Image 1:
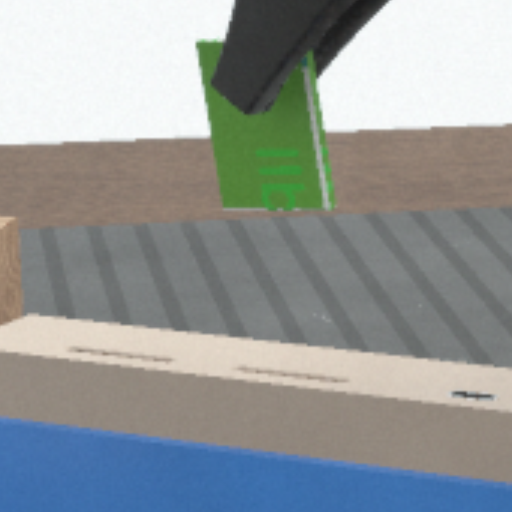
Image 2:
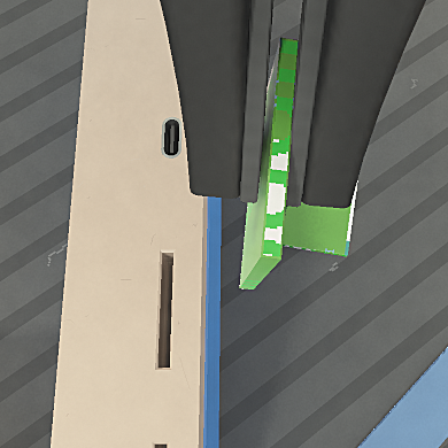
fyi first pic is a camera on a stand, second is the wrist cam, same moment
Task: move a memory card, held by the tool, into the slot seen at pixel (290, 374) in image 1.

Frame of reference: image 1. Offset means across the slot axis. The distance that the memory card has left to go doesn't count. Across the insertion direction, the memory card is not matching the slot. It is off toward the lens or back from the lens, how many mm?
Toward the lens, 19.8 mm.
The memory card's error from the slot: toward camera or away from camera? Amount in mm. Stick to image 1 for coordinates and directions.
Toward camera, 19.8 mm.
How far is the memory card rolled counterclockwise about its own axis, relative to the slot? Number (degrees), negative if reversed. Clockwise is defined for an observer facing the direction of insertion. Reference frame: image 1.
-5
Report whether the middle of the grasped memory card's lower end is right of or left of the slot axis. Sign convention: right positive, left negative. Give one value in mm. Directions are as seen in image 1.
-1.3
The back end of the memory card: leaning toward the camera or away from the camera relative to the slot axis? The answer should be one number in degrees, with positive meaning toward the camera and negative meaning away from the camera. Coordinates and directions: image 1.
1
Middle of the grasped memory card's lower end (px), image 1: (279, 209)
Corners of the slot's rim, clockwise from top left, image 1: (233, 369), (239, 366), (349, 379), (343, 382)
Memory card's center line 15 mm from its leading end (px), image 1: (266, 129)
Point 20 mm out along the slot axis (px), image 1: (288, 273)
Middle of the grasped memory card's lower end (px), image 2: (253, 212)
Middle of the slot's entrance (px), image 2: (165, 308)
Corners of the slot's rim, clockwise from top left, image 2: (161, 251), (173, 251), (169, 367), (157, 367)
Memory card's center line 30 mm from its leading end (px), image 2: (278, 150)
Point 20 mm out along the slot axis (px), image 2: (150, 288)
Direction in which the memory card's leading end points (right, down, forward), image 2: [-0.14, 0.18, 0.97]
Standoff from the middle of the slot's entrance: 36.8 mm
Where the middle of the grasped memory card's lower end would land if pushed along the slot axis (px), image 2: (251, 268)
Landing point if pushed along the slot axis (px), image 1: (284, 401)
